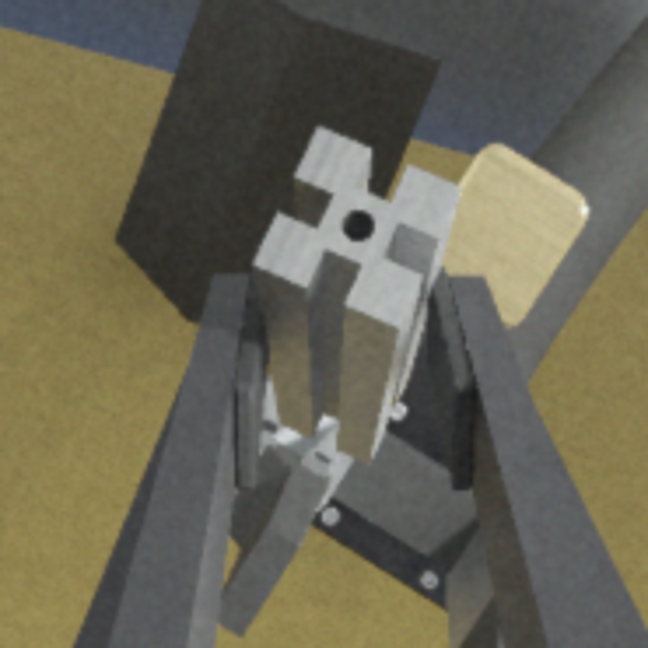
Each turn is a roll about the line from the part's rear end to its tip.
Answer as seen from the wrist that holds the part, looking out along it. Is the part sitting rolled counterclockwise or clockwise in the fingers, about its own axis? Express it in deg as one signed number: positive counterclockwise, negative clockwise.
-24

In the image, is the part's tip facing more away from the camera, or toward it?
away

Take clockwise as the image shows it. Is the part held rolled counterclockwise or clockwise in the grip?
clockwise
